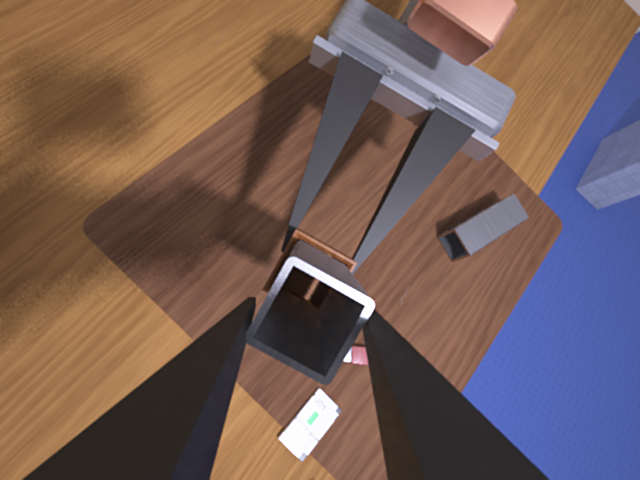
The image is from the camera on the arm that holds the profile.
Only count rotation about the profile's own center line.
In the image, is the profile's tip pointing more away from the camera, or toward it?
away
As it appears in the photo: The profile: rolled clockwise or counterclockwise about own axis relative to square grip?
clockwise
